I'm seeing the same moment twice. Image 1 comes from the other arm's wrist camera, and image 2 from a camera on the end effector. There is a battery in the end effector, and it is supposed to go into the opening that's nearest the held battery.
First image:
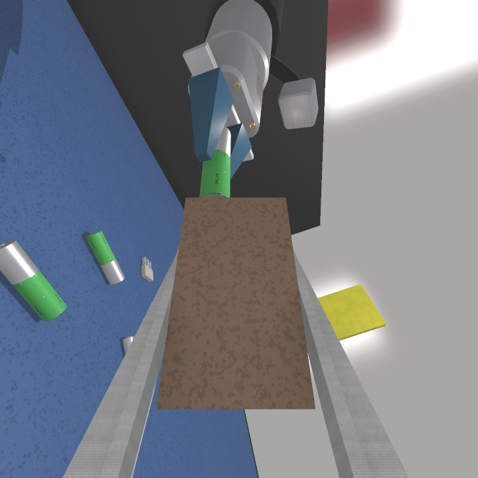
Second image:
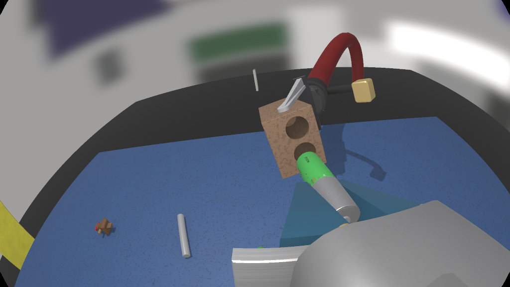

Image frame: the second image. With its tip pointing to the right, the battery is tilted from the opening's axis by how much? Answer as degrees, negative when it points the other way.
0
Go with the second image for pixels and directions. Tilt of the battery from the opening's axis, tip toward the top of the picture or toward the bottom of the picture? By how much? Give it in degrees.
0°
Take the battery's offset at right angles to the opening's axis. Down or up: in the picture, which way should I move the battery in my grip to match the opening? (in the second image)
up
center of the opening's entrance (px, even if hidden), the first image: (218, 216)
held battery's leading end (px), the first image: (214, 203)
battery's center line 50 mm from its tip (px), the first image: (217, 148)
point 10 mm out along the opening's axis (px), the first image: (219, 202)
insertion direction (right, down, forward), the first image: [0.00, 0.84, -0.54]
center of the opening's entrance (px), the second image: (305, 153)
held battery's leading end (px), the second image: (308, 162)
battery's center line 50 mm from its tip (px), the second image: (332, 202)
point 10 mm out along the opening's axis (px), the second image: (308, 158)
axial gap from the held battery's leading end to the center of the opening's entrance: 11 mm
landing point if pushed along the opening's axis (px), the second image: (304, 157)
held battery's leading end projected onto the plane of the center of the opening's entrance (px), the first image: (213, 217)
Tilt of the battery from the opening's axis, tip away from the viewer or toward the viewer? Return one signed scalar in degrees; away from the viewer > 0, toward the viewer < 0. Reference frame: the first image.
0
